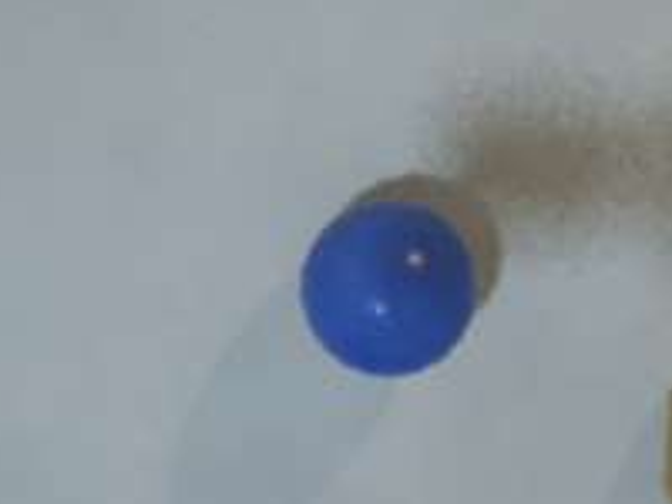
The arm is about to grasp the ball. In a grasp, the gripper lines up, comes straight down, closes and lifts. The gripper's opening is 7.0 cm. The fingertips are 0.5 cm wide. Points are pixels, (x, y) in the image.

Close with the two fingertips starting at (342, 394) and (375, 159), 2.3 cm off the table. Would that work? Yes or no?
Yes
